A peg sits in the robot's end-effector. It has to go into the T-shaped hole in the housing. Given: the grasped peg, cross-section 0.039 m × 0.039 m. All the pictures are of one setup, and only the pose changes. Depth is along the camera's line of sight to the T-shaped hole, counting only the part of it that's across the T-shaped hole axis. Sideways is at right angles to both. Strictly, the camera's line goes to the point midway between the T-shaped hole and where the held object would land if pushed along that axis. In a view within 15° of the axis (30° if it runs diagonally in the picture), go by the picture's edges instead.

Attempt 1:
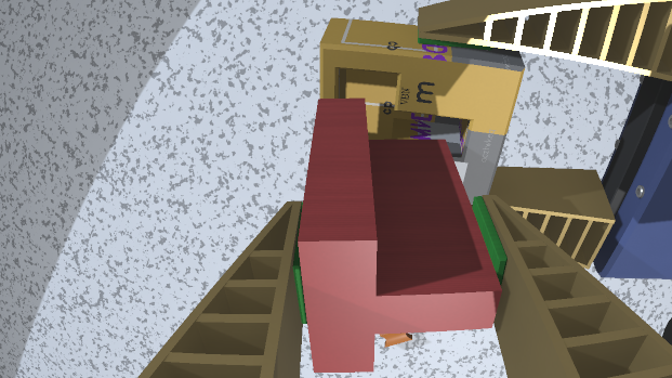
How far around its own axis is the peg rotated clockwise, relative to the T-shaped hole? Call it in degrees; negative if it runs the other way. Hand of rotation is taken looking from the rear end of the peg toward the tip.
-3.1
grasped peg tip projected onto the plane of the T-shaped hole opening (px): (385, 132)

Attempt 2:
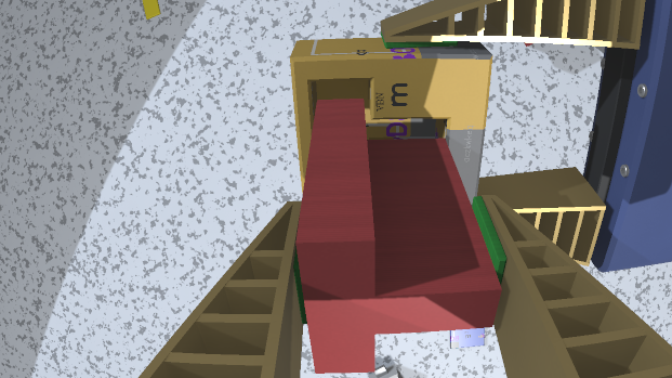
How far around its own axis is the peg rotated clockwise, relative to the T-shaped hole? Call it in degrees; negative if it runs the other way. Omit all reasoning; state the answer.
0.0
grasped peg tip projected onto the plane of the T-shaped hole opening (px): (381, 143)

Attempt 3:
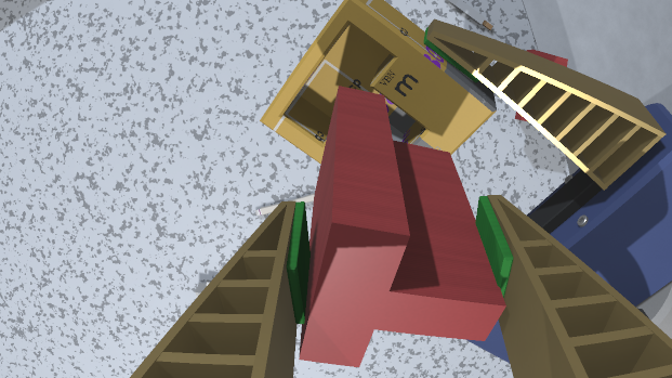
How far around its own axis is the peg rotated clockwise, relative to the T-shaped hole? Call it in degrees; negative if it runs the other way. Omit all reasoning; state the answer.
-22.7
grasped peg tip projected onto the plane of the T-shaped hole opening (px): (394, 125)

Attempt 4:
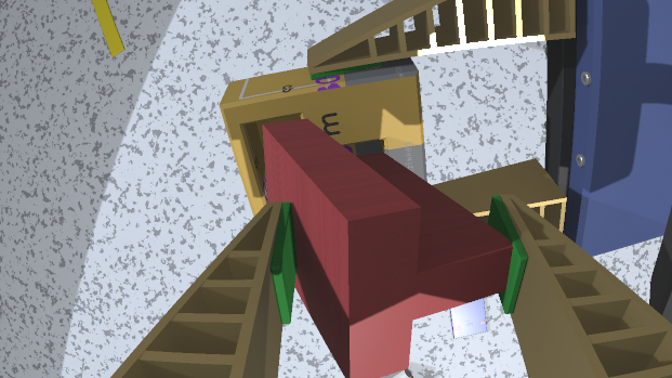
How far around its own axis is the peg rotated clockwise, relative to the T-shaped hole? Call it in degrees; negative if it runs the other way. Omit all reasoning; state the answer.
10.7
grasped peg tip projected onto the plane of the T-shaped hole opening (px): (326, 161)

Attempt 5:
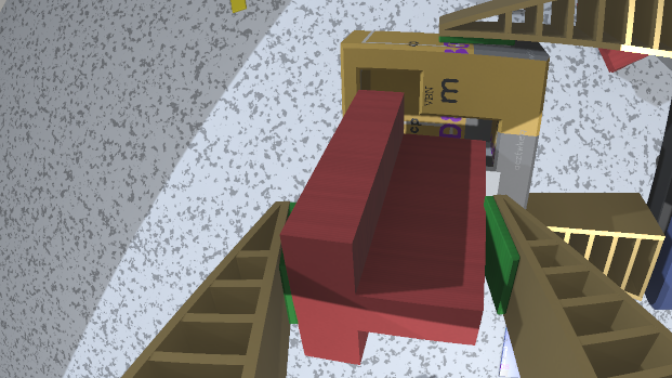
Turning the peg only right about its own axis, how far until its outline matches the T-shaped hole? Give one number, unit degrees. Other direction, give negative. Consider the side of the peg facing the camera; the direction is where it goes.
0.0
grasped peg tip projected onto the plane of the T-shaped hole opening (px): (422, 145)

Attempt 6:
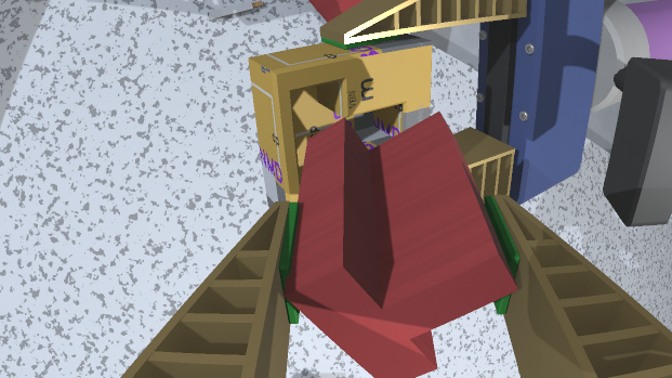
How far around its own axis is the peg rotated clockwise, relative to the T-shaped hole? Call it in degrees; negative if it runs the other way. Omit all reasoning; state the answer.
-31.4
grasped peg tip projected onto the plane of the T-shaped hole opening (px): (356, 131)
